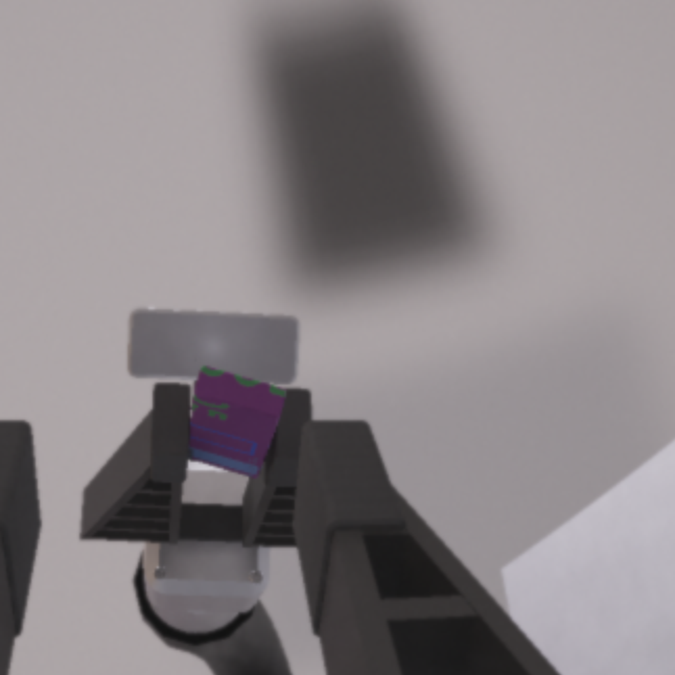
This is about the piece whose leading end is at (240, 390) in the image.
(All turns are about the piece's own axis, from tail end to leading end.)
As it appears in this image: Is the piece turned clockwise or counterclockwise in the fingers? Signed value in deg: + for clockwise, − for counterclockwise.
15
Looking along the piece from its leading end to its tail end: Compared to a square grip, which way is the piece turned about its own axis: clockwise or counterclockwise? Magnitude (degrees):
Clockwise, 15°
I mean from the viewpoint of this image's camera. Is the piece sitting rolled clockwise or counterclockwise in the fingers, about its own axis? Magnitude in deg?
Clockwise, 15°
